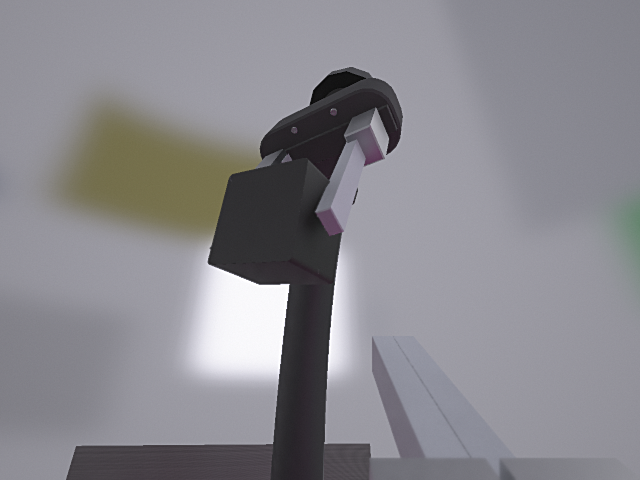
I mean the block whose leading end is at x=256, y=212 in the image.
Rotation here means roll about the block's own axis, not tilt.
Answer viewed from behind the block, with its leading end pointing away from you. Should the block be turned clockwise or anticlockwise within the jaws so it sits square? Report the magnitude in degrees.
clockwise, 12°
